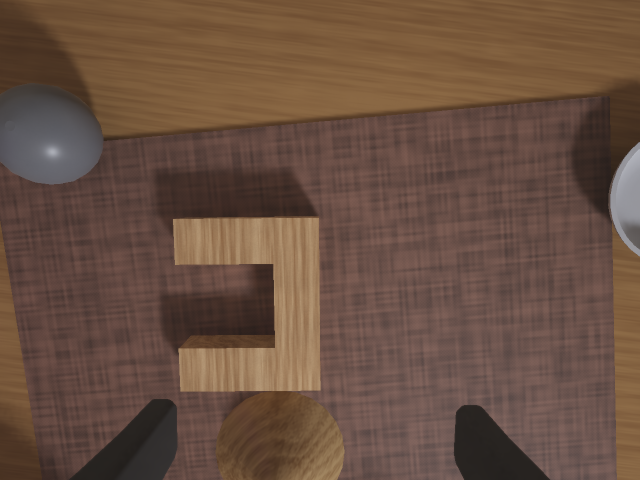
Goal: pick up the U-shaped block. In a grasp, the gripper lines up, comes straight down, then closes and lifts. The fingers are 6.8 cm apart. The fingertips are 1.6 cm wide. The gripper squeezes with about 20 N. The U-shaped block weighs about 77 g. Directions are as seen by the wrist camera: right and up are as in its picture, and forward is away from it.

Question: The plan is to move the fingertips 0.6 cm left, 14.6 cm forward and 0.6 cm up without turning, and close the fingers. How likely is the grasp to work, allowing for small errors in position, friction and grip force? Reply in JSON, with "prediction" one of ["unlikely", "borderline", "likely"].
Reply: {"prediction": "likely"}

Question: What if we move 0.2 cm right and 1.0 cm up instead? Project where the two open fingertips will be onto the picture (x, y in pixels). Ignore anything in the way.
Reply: [184, 387] and [461, 393]

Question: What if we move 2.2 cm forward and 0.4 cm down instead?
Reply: [203, 407] and [430, 411]

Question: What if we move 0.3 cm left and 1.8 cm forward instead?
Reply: [189, 398] and [423, 402]

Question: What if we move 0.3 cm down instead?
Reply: [177, 438] and [454, 443]

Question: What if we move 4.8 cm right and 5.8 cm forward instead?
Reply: [352, 357] and [525, 360]

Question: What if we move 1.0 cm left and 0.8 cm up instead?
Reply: [137, 396] and [414, 401]

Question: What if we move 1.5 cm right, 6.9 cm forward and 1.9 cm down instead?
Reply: [273, 394] and [435, 398]
